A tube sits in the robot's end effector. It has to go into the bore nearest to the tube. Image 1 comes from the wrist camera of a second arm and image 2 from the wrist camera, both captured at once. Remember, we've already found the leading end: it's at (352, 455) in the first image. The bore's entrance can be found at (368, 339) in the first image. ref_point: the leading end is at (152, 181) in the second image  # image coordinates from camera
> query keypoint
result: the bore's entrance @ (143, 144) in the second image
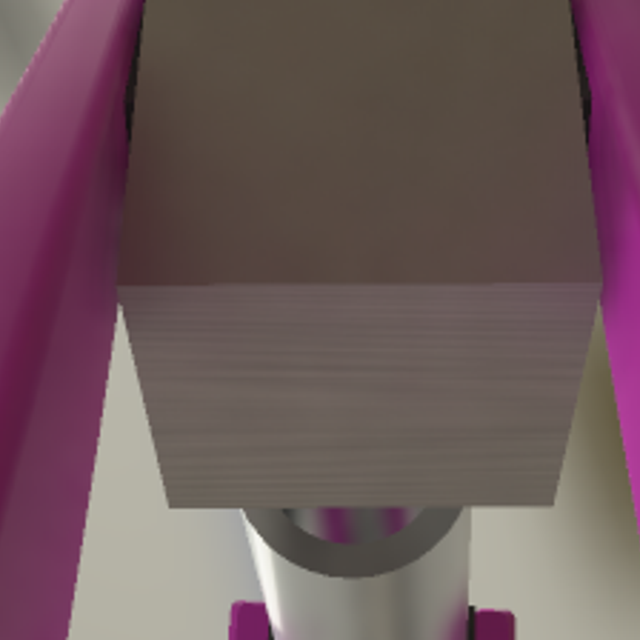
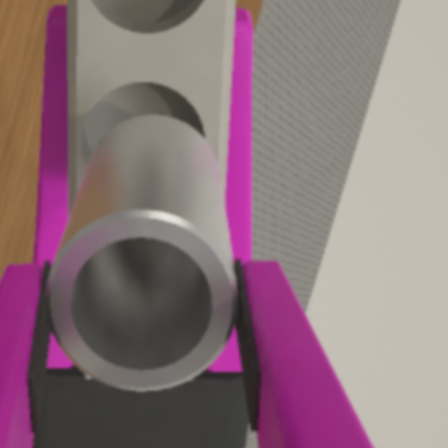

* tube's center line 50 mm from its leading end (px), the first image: (367, 587)
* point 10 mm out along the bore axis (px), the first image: (368, 378)
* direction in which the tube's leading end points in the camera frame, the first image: [-0.05, -0.64, -0.77]
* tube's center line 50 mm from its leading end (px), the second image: (146, 247)
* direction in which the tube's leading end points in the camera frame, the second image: [0.06, -0.35, 0.94]
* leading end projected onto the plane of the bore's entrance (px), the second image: (151, 154)
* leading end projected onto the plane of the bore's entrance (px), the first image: (351, 359)
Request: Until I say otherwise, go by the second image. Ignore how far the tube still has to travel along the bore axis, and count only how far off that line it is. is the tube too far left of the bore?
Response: no
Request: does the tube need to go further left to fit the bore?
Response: yes
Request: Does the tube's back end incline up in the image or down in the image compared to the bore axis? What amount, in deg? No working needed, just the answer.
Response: up, 1°
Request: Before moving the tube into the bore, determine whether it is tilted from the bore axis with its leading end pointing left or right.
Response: right
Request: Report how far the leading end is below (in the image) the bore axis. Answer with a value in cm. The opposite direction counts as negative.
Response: +0.25
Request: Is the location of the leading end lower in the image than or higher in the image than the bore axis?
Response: lower
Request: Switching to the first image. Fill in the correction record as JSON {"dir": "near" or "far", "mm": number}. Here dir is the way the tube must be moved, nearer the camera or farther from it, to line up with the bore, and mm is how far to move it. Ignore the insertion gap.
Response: {"dir": "far", "mm": 2.5}
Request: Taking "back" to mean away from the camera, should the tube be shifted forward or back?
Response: back
